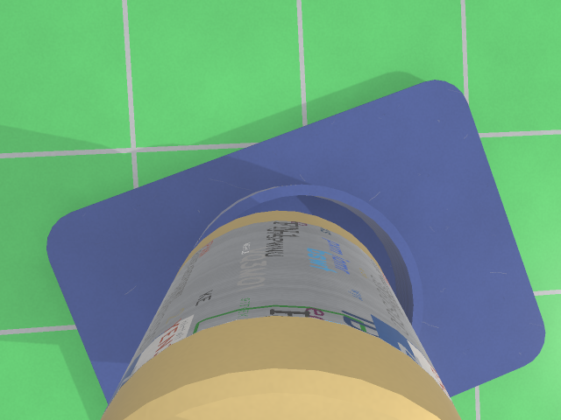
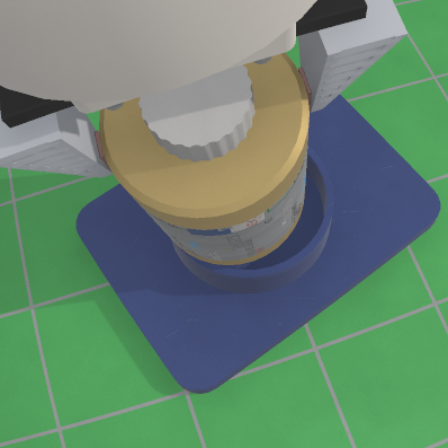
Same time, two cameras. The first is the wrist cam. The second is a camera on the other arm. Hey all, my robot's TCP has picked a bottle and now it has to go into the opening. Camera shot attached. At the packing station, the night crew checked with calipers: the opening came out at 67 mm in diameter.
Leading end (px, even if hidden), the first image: (280, 315)
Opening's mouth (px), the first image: (302, 308)
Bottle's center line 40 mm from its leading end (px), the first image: (280, 397)
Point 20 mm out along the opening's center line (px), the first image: (313, 325)
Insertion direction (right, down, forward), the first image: [-0.10, -0.04, 0.99]
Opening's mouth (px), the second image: (247, 195)
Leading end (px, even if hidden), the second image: (229, 191)
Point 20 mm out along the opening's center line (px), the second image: (246, 171)
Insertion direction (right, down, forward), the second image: [-0.02, 0.48, 0.88]
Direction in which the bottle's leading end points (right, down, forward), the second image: [0.01, 0.27, 0.96]
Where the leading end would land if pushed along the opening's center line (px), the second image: (230, 200)
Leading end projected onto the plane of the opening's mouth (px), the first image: (277, 309)
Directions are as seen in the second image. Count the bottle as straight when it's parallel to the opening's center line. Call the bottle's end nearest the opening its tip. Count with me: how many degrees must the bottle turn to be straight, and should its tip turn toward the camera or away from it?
12 degrees, toward the camera.
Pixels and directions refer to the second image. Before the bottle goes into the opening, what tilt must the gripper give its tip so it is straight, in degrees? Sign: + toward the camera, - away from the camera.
+12°
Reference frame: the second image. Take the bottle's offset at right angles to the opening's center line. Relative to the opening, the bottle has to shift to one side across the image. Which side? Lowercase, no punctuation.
right
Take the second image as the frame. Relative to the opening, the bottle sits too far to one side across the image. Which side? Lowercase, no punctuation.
left
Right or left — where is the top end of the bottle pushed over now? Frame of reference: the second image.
It is pushed over to the left.
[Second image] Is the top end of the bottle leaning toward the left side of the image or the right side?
Left side
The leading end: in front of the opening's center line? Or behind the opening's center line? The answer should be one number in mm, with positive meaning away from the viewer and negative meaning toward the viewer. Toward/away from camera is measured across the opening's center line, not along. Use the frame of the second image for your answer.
-1
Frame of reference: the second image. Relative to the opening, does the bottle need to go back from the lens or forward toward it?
Back from the lens, 1 mm.
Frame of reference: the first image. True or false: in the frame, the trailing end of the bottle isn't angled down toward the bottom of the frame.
False
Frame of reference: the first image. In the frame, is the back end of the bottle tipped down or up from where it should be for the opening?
down
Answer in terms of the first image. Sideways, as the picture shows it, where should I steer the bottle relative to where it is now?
Further right
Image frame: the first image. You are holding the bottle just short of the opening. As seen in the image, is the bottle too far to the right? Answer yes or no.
No
